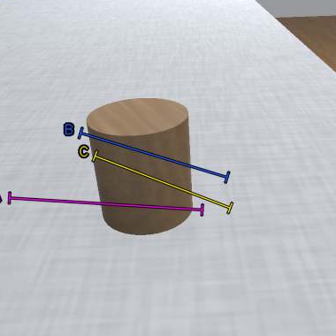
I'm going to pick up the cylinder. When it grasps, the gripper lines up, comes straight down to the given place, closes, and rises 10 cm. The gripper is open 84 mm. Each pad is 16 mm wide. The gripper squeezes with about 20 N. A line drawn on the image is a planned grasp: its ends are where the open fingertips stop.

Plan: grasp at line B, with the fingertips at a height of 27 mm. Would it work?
Yes.
